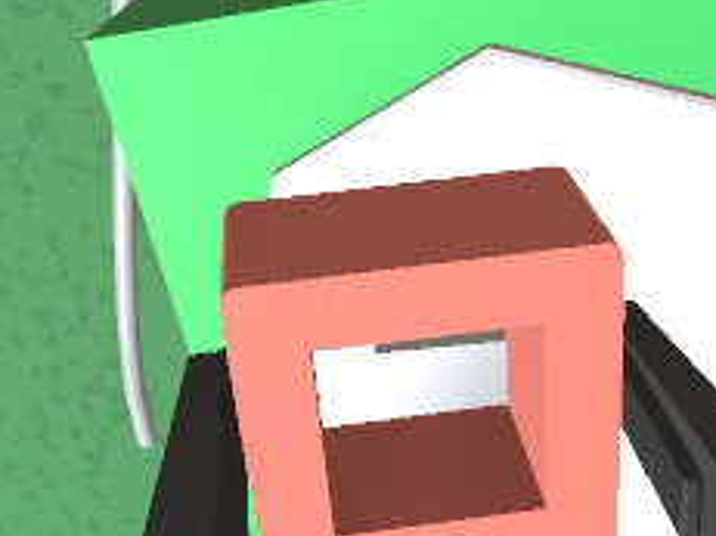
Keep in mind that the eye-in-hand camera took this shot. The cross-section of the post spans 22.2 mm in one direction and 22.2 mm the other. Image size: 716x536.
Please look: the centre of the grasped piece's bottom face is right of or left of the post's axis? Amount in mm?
Left, 9.3 mm
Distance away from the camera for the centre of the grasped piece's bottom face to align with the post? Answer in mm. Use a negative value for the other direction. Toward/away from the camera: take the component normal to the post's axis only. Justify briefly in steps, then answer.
Leading end at [409, 335], post at [470, 415]
Gap along the axis ≈ 9.1 mm
Pushed straight on, it lands at [417, 297]
Its miss has a component of 108.0 px towards the camera
Scale that way ≈ 6.38 px/mm
Offset = 108.0 / 6.38 = 16.9 mm
Final answer: 16.9
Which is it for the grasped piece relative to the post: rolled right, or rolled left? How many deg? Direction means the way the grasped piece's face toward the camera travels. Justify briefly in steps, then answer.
Across its leading end, its midline runs from [245, 355] to [570, 314]
Matched to the post, that would run from [249, 372] to [569, 297]
So it's rolled about 7° right
Final answer: Right, 7°
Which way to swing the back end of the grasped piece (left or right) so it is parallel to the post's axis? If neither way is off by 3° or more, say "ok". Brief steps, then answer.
Leading end at [409, 335]
20 mm back along its center line: [433, 429]
If it were straight, that would be at [387, 435]
The difference has a component of 45.1 px right
At about 9.57 px/mm, that's 45.1 / 9.57 = 4.7 mm
Its back end leans asin(4.7 / 20) = 14° that way, so its leading end points left
Final answer: Left
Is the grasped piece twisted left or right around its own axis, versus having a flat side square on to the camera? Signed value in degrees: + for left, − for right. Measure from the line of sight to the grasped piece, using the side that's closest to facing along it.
-9
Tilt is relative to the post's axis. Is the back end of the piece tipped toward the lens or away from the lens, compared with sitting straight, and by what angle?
Toward the lens, 4°
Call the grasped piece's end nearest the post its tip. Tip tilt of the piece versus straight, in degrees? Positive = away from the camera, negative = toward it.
+4°
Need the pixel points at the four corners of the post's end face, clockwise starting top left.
[373, 354], [542, 337], [563, 474], [405, 485]
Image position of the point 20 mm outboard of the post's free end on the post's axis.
[458, 514]
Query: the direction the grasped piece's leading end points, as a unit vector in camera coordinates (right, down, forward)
[-0.11, -0.48, 0.87]
